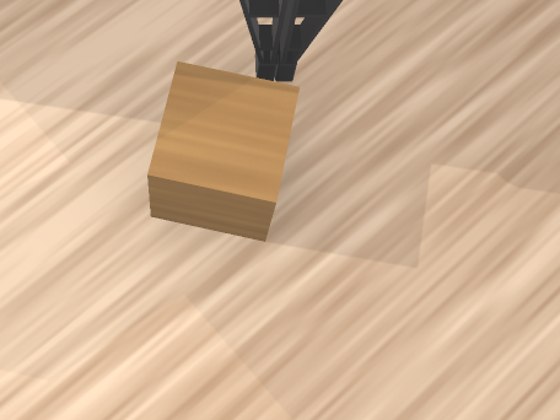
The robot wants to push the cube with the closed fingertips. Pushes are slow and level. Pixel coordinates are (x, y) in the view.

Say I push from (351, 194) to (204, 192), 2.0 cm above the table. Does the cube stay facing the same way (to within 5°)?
No.
